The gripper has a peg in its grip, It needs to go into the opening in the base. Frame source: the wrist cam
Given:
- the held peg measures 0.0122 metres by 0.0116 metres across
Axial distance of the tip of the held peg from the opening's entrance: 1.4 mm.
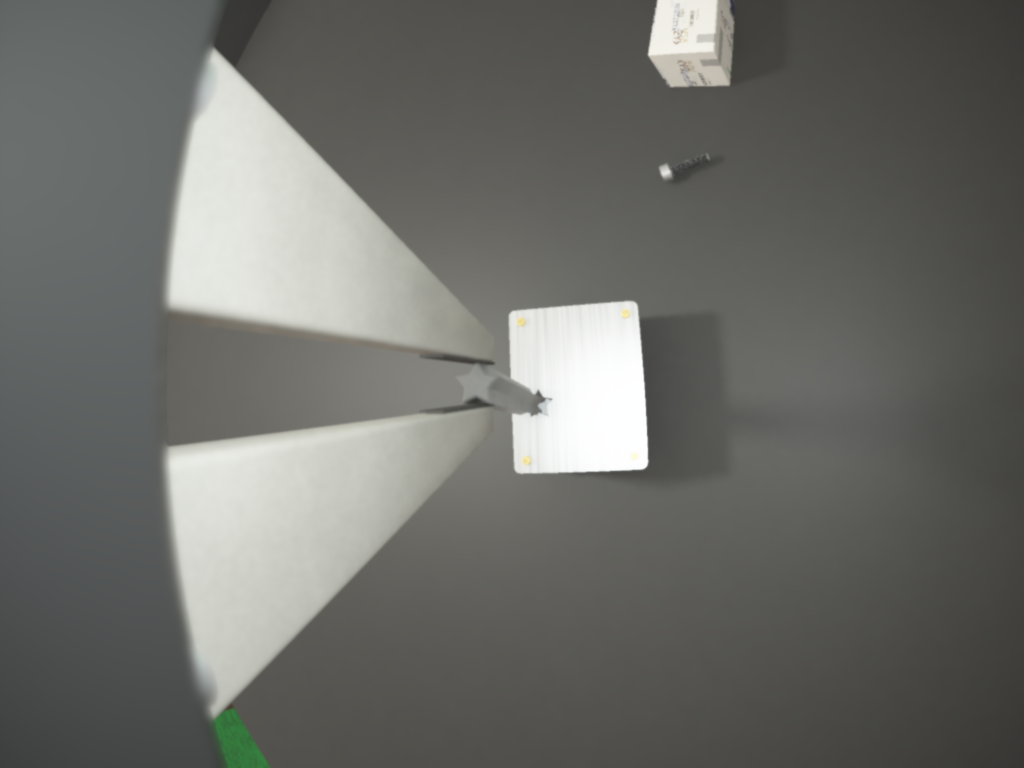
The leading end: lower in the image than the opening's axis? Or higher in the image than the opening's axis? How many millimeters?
Higher, 0.3 mm
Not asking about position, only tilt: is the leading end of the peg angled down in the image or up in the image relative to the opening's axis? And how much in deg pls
0°
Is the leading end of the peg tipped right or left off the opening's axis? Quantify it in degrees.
Left, 2°
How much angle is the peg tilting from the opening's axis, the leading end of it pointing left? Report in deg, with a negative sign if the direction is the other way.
2
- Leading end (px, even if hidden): (529,403)
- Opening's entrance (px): (538,404)
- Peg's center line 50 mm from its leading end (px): (505,394)
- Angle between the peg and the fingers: 6°
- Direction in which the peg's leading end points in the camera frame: [0.20, 0.10, 0.98]
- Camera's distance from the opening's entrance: 22.2 cm
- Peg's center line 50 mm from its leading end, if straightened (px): (501,393)
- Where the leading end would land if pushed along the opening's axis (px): (530,403)
